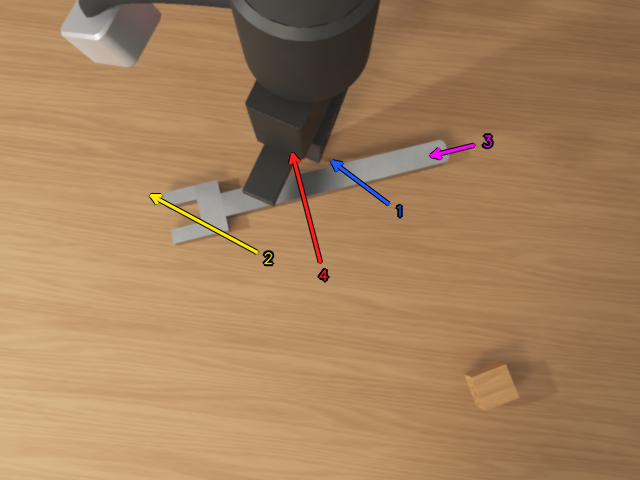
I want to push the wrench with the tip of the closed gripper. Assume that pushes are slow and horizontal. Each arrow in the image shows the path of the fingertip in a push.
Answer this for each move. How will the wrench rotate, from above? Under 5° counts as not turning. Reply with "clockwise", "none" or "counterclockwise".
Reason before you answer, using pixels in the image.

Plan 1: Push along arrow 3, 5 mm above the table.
Center of mass: [296, 188]
Path: [473, 145] to [431, 155]
The line of the push goes through the center of mass.
That leaves almost no lever to turn it.
Answer: none
